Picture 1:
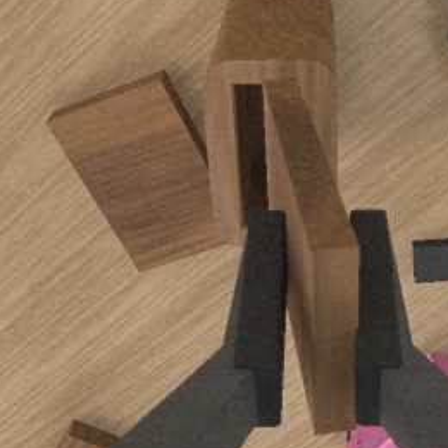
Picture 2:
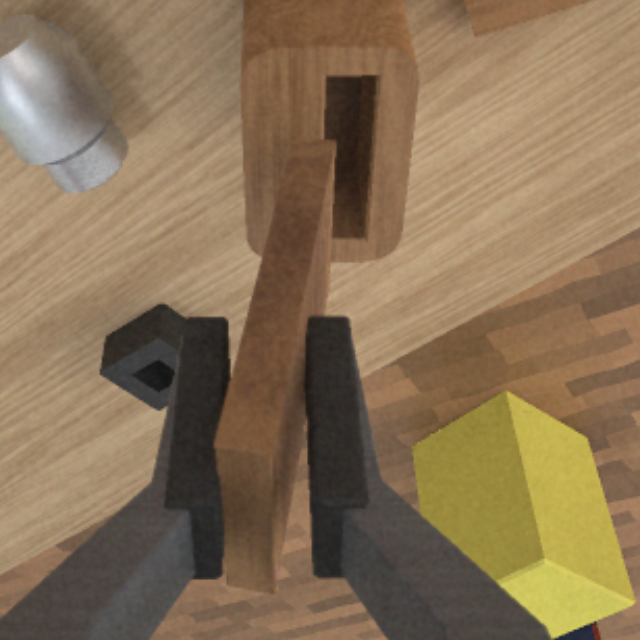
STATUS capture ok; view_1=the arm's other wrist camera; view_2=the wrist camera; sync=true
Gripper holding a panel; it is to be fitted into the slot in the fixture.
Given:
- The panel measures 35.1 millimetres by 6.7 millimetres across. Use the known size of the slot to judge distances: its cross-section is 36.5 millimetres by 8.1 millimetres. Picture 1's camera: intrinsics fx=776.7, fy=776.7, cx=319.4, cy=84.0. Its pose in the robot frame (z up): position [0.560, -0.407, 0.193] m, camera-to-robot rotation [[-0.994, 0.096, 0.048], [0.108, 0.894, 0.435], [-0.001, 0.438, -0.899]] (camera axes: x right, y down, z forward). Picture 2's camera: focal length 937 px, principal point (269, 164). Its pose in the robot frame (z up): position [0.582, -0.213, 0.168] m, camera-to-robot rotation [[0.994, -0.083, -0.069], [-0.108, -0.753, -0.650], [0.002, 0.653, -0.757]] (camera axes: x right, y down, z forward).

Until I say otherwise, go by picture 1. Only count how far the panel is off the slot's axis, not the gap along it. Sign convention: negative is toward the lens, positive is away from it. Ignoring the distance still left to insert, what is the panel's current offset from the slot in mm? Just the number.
-6.3
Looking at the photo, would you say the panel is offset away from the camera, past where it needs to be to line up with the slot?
No
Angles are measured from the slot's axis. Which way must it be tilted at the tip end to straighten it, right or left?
right
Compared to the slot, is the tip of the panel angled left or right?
Left.
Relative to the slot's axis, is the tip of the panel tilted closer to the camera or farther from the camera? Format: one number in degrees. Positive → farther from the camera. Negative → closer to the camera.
2
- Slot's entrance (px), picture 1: (257, 159)
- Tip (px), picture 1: (282, 154)
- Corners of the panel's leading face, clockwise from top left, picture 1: (262, 79), (295, 76), (300, 221), (269, 225)
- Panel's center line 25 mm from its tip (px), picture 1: (301, 223)
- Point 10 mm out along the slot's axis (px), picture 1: (253, 184)
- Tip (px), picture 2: (312, 217)
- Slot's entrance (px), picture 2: (346, 165)
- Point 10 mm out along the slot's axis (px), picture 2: (350, 205)
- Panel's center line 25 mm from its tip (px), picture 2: (288, 333)
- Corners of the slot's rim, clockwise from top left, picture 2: (325, 78), (377, 77), (364, 240), (320, 240)
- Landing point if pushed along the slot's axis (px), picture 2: (311, 189)
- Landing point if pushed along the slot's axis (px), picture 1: (283, 137)
